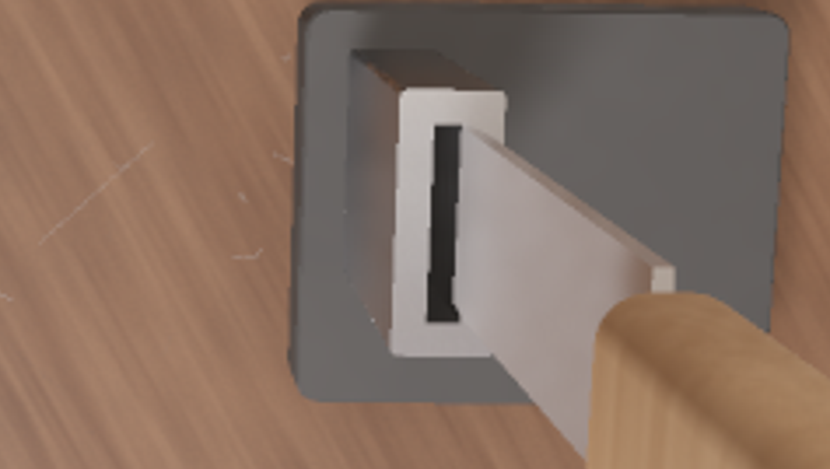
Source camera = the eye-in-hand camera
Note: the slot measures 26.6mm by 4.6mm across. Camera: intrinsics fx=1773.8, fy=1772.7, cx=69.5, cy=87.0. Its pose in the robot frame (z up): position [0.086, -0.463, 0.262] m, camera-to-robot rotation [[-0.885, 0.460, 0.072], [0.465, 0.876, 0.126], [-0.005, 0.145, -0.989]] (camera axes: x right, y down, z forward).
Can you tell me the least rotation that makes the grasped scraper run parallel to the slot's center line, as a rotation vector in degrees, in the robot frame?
[2, 2, 0]
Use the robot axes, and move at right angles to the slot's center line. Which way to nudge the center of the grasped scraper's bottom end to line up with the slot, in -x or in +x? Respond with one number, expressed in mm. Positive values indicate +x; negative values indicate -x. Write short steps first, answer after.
Move right ≈ -1.3 mm, along [-0.89, 0.47, 0.00]
Move down in the image ≈ 1.8 mm, along [0.47, 0.89, 0.00]
x: -1.3 × -0.89 + 1.8 × 0.47 = 2.0 mm
So: 2.0
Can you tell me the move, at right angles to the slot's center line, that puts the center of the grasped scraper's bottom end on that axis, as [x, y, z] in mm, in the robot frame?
[2.0, 1.0, 0.0]
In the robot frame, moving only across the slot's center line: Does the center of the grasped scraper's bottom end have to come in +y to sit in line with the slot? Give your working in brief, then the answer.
Move right ≈ -1.3 mm, along [-0.89, 0.47, 0.00]
Move down in the image ≈ 1.8 mm, along [0.47, 0.89, 0.00]
y: -1.3 × 0.47 + 1.8 × 0.89 = 1.0 mm
So: yes
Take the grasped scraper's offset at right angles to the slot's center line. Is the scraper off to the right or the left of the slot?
It's off to the right.
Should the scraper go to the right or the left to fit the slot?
It should go to the left.
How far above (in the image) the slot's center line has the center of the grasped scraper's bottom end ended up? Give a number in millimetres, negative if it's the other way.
1.8
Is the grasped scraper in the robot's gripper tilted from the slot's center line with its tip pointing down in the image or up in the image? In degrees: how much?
up, 1 deg
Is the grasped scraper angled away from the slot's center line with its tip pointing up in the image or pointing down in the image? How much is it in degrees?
up, 1 deg
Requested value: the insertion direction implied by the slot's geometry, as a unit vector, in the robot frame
[0.00, 0.00, -1.00]
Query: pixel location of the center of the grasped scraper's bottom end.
[461, 214]
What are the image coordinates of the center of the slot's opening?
[447, 224]
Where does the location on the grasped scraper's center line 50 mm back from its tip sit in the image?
[586, 330]
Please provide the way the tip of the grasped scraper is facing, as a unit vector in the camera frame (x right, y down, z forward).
[-0.04, -0.17, 0.99]
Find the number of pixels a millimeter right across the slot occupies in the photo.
7.6
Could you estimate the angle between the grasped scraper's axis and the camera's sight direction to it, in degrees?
20 deg
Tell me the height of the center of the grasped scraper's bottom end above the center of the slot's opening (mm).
1.9 mm
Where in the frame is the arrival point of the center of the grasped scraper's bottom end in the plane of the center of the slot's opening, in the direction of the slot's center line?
[458, 211]
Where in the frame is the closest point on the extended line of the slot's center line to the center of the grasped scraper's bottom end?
[450, 228]
